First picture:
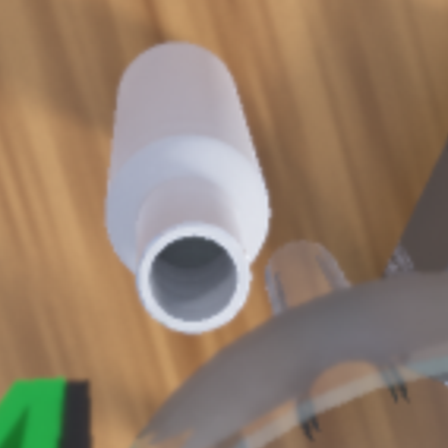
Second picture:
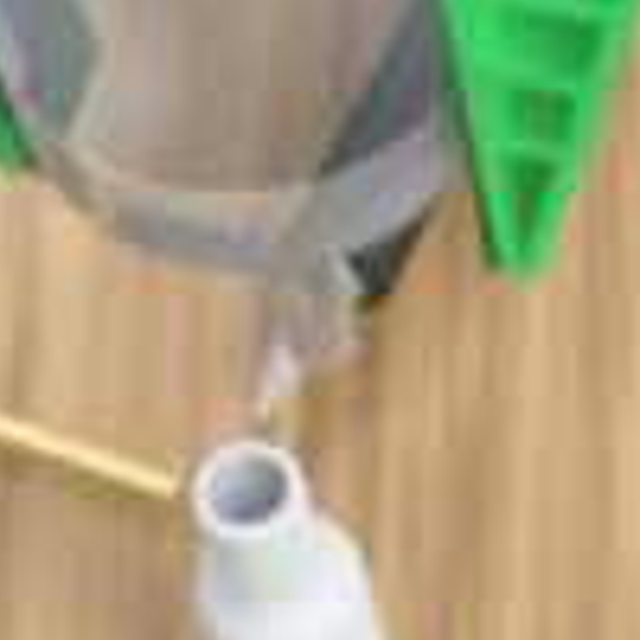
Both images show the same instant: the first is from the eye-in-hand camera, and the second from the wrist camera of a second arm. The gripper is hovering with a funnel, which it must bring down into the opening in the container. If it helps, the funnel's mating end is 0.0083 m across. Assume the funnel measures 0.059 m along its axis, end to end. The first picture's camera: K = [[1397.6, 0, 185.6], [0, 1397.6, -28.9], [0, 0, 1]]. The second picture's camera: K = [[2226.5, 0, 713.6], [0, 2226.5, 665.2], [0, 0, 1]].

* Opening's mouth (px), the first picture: (193, 279)
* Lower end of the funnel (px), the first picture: (301, 275)
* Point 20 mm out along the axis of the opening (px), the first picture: (200, 352)
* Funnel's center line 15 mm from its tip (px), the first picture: (329, 346)
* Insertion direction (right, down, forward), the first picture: [-0.03, -0.12, 0.99]
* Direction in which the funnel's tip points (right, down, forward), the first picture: [-0.07, -0.17, 0.98]
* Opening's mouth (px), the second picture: (246, 488)
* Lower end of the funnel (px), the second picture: (321, 348)
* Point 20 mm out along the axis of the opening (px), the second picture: (213, 394)
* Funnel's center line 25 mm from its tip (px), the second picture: (292, 216)
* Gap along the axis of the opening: 20.9 mm
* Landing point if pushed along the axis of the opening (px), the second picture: (347, 449)
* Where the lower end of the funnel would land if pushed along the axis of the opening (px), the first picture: (280, 208)
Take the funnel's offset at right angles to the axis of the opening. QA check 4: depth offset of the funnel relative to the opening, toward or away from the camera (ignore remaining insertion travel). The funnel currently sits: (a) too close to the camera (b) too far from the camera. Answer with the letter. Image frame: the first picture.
a
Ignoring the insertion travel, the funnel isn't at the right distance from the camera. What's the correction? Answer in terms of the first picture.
Move it farther from the camera.
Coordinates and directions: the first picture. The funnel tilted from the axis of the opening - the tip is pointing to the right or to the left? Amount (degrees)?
2 degrees left
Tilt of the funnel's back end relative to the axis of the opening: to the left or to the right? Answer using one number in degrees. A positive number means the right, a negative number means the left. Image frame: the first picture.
2
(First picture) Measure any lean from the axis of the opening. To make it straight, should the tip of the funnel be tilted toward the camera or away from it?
The tip should be tilted 3° away from the camera.
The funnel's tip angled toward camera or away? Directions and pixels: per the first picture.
toward
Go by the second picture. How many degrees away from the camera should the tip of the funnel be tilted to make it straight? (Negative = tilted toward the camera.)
-4°
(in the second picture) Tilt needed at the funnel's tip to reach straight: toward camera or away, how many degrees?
Toward, 4°
